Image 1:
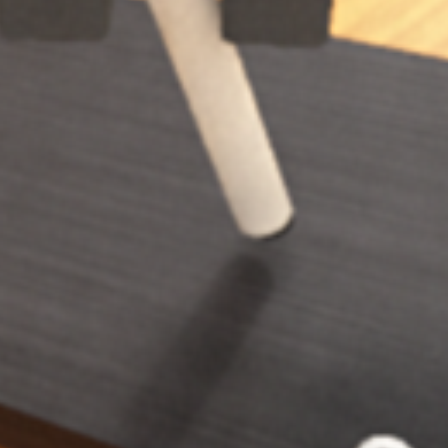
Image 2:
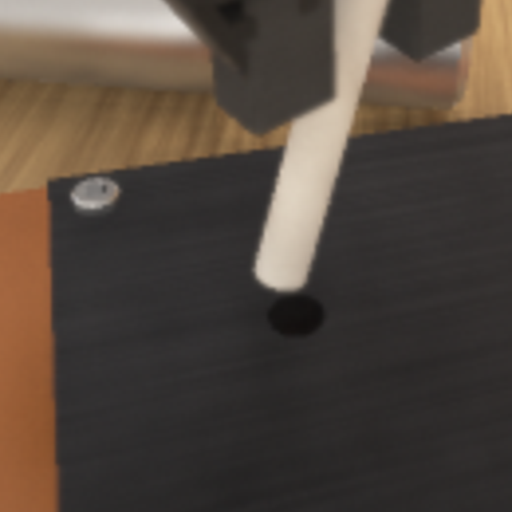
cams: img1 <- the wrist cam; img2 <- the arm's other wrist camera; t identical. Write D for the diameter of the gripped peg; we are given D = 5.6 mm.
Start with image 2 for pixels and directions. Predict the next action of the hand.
Tilt the gripped peg's upper end 13° left and 8° closer to the camera, pivoting on its tip. Move the gripped peg 1.7 mm right and 2.7 mm closer to the camera. Then slide it straight in.
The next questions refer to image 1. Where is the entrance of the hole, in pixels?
(264, 217)
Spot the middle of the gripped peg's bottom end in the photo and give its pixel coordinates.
(263, 214)
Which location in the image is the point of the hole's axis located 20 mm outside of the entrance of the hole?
(263, 64)
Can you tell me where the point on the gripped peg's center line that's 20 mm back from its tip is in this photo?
(205, 58)
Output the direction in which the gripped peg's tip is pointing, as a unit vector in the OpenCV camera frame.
[0.29, 0.79, 0.53]
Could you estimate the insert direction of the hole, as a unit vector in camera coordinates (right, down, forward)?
[0.03, 0.82, 0.57]
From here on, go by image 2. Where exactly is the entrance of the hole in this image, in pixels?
(296, 315)
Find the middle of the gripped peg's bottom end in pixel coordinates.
(280, 273)
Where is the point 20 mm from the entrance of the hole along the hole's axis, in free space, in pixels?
(299, 168)
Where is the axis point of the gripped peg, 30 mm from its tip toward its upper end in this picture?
(351, 16)
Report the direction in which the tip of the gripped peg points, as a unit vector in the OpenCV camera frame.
[-0.27, 0.89, 0.38]
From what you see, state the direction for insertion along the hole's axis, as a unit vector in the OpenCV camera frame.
[-0.07, 0.84, 0.54]
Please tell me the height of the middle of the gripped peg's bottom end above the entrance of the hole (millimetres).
3.6 mm
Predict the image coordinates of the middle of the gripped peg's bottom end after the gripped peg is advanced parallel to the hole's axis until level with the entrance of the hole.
(280, 296)
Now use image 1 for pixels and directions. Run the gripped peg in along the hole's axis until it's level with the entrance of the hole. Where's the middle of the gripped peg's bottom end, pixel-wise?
(263, 240)
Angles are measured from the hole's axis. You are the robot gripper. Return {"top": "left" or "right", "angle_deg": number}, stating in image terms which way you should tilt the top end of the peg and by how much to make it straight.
{"top": "right", "angle_deg": 15}
